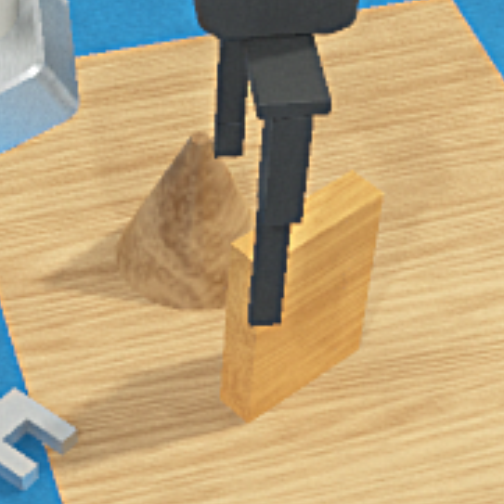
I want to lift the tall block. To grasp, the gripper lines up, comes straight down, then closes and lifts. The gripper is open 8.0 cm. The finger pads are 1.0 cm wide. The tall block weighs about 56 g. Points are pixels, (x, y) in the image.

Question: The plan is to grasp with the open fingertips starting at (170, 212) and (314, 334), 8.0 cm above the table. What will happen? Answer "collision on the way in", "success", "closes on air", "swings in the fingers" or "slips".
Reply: success
